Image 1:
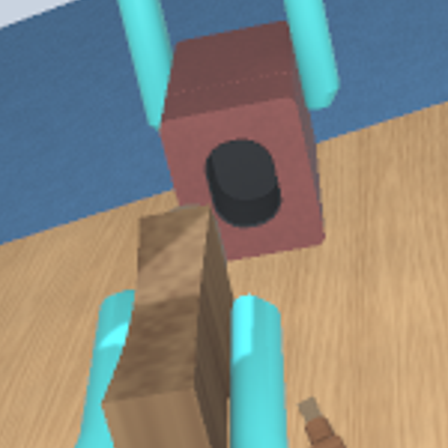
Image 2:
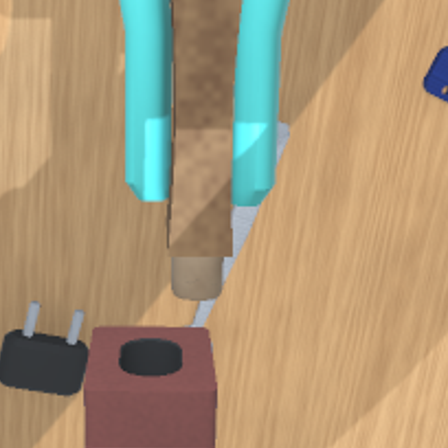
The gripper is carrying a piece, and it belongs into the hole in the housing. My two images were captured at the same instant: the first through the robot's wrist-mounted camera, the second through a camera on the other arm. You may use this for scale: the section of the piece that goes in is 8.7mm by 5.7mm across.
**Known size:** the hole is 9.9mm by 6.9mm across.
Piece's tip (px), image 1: (194, 241)
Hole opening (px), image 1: (243, 184)
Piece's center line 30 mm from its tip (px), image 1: (172, 440)
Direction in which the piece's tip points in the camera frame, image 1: [0.03, -0.36, 0.93]
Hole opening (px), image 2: (150, 356)
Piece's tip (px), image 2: (196, 287)
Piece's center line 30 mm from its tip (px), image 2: (203, 11)
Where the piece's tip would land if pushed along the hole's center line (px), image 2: (194, 352)
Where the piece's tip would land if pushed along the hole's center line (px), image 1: (198, 202)

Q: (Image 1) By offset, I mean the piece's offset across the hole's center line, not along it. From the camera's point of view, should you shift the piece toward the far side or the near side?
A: The near side

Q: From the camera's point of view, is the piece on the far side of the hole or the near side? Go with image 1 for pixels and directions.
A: The far side

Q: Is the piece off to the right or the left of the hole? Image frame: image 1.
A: It's off to the left.

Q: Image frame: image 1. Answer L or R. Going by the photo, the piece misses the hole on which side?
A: L

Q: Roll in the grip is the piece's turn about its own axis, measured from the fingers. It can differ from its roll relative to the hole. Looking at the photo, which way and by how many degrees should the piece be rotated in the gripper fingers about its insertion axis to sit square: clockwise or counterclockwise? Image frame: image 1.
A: clockwise, 16°

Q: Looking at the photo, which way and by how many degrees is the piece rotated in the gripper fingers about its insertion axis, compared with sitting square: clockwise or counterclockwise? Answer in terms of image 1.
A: counterclockwise, 16°

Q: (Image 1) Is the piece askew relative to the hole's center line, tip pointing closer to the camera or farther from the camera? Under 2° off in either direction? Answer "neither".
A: neither

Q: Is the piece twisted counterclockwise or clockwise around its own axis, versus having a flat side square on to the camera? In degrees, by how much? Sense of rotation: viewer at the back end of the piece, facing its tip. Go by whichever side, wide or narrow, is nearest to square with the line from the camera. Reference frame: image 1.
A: Counterclockwise, 18°
